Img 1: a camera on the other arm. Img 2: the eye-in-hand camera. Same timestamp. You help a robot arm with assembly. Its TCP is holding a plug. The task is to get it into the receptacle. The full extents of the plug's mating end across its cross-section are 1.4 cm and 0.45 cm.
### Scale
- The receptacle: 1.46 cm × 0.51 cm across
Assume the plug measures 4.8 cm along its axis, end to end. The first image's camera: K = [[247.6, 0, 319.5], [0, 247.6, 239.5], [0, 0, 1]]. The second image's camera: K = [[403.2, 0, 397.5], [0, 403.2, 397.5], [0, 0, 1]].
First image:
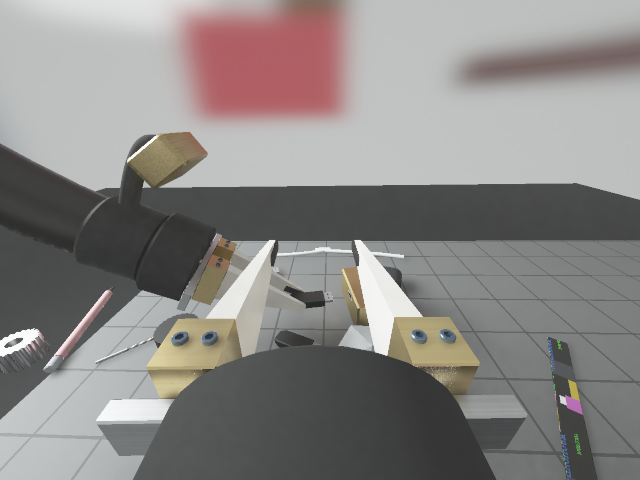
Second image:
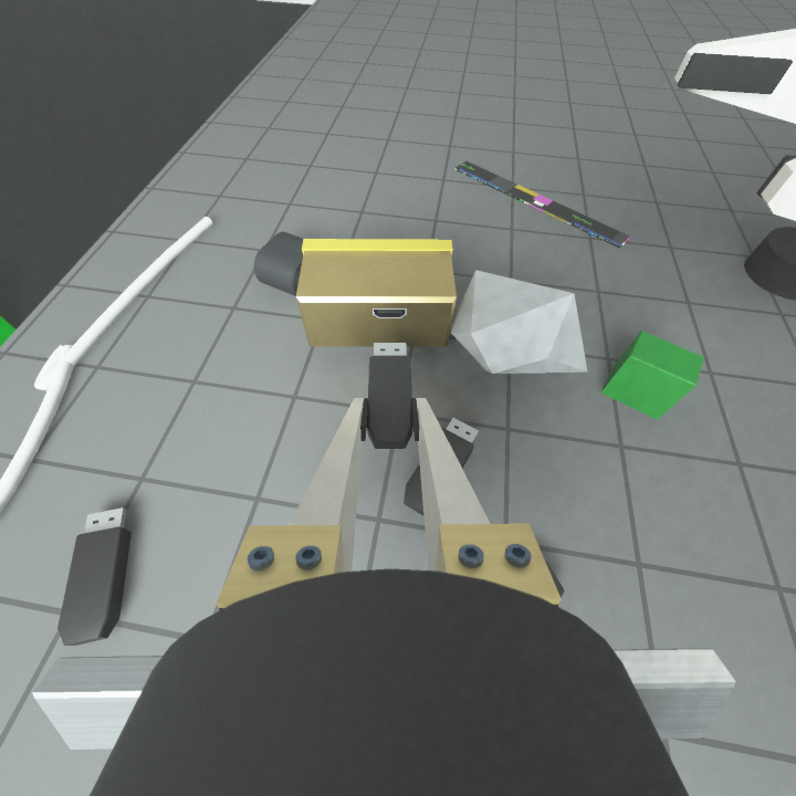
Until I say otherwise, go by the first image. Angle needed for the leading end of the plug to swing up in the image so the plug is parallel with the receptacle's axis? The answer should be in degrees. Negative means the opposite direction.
0

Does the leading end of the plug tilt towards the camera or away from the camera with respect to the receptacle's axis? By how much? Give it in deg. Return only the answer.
0°

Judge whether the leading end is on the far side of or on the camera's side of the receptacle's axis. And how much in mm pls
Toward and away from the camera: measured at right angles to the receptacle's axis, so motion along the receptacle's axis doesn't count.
0 mm

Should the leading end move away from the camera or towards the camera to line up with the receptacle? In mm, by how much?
0 mm

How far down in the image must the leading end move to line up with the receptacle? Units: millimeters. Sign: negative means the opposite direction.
0
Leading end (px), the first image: (332, 297)
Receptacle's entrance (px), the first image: (350, 295)
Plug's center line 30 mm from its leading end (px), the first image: (304, 300)
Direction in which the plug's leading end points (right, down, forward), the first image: [0.99, -0.08, 0.12]
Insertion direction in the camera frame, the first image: [0.99, -0.08, 0.12]
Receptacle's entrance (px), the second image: (389, 313)
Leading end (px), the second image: (389, 345)
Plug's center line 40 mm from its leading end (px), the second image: (390, 425)
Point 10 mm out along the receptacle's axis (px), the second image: (389, 329)
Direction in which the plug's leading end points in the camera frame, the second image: [-0.01, -0.84, 0.54]
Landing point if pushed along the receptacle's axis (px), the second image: (389, 312)
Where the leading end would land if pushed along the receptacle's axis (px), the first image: (350, 295)
